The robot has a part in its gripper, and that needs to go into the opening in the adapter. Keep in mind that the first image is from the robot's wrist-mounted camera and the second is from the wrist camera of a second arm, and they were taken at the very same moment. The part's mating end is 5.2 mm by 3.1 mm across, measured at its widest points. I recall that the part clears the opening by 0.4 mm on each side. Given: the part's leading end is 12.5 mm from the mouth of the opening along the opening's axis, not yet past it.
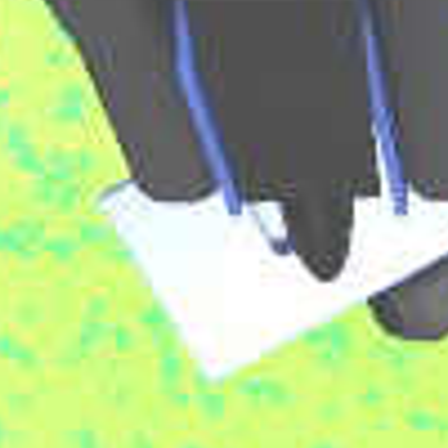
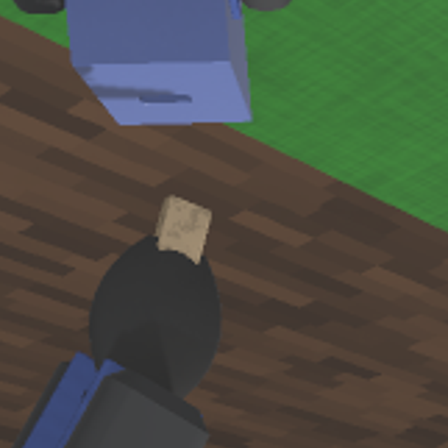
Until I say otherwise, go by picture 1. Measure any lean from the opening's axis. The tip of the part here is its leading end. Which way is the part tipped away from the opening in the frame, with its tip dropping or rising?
dropping

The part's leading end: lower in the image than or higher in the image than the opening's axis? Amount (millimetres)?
Lower, 1 mm

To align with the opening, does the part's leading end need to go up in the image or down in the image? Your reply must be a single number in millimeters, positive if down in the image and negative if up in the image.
-1

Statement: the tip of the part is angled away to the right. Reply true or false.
true

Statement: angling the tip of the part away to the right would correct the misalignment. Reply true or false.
false

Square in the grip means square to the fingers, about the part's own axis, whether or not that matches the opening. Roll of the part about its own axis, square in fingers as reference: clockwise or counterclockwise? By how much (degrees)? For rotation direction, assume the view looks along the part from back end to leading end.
Counterclockwise, 3.5°

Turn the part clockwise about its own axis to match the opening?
No

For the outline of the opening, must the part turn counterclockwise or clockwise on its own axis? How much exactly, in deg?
Counterclockwise, 24.4°

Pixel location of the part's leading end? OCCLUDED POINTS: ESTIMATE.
[323, 230]

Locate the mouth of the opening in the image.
[279, 215]

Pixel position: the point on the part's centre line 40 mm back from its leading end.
[286, 41]

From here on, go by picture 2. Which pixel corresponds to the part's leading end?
[188, 205]

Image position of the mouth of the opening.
[165, 99]

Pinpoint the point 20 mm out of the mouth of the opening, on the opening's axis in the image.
[181, 273]

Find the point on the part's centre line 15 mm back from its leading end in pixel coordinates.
[155, 328]

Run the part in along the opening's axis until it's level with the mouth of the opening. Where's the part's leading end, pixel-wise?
[177, 93]

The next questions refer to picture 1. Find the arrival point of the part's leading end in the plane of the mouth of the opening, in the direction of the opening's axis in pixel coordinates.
[317, 221]

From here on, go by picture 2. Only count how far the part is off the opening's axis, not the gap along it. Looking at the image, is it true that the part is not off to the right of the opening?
No

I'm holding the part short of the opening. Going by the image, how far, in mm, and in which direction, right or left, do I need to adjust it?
2 mm, left

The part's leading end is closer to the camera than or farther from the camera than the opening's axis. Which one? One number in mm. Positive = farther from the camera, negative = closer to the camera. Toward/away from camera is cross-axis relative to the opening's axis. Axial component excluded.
-3

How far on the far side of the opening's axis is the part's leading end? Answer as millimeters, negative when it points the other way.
-3
